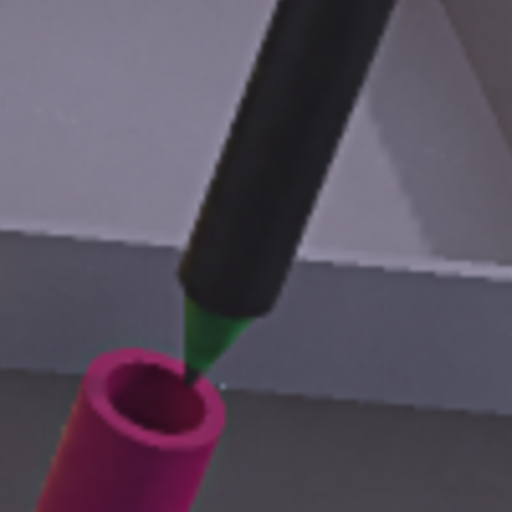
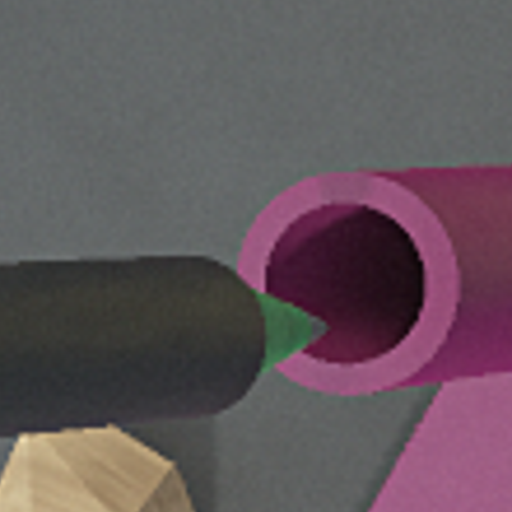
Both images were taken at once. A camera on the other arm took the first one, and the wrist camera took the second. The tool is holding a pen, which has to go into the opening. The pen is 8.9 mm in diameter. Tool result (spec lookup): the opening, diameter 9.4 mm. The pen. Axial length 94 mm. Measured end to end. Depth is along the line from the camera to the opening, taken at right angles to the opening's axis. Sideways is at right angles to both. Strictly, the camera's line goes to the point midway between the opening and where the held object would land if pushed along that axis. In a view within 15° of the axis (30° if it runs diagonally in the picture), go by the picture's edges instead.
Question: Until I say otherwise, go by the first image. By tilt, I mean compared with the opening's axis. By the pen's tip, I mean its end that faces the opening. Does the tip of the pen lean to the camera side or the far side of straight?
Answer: It leans to the far side, by 2.8°.
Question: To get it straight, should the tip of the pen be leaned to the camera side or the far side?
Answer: Lean it 2.8° to the camera side.
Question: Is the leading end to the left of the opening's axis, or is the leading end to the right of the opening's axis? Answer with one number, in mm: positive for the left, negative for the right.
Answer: -2.3
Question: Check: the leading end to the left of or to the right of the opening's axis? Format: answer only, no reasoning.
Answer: Right
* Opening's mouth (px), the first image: (155, 397)
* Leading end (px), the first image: (188, 384)
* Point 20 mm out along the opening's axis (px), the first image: (220, 228)
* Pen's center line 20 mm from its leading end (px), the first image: (252, 219)
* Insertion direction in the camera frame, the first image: [-0.18, 0.80, 0.57]
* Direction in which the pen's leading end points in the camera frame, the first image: [-0.15, 0.78, 0.61]
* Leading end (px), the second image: (319, 327)
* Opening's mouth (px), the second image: (343, 283)
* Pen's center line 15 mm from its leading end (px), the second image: (160, 338)
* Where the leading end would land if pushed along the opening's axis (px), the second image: (341, 324)
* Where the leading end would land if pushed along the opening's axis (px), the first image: (181, 403)
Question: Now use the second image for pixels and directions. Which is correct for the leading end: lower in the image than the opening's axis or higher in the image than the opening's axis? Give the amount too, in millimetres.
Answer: 2.4 mm lower
